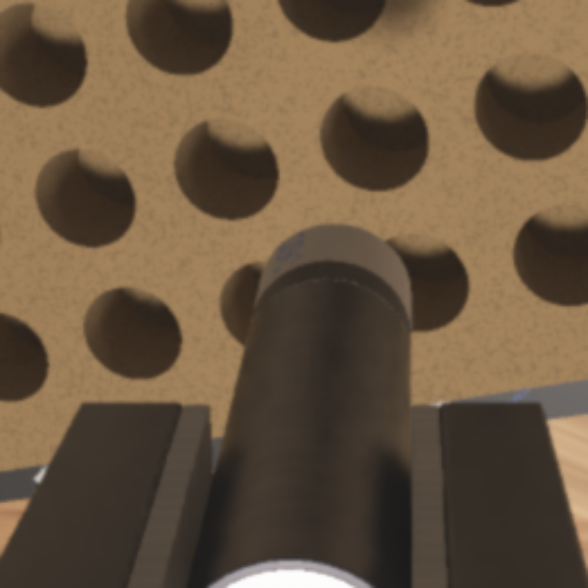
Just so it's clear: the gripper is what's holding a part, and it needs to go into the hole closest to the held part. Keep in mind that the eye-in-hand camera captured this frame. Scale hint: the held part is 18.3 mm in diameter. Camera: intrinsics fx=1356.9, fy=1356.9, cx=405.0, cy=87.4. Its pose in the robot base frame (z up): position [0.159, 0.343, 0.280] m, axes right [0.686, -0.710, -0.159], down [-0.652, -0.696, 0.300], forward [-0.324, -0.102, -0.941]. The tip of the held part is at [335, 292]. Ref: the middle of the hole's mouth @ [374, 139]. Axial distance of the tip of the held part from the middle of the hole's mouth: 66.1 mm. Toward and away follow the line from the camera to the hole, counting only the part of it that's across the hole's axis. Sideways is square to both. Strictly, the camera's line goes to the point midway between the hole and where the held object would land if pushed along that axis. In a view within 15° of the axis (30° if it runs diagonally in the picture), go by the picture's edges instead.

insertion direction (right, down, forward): [0.16, -0.30, 0.94]
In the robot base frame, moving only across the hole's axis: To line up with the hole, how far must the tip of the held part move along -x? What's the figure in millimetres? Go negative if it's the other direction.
8.2
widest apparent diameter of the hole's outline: 112 px
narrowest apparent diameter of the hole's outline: 103 px
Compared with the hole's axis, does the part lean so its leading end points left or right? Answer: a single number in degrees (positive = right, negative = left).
-7.8
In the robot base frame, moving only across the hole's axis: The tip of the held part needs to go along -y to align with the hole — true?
no
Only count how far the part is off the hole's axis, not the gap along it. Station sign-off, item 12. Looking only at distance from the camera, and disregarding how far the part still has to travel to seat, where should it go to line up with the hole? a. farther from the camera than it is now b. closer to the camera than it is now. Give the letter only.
a
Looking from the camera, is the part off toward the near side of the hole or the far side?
Near side
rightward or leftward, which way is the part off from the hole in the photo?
rightward
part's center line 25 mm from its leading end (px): [323, 396]
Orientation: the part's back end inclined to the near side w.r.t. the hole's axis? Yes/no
yes
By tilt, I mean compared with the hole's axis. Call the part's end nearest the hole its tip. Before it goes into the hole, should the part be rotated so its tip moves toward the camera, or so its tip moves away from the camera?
It should be rotated so its tip moves toward the camera.
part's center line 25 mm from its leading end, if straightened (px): [285, 398]
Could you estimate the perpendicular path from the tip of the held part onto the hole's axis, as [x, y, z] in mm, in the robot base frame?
[-8.2, 2.2, 0.0]
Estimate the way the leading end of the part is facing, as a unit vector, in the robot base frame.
[-0.12, 0.10, -0.99]
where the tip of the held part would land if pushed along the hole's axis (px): [417, 117]
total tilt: 9.2°
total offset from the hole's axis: 8.5 mm
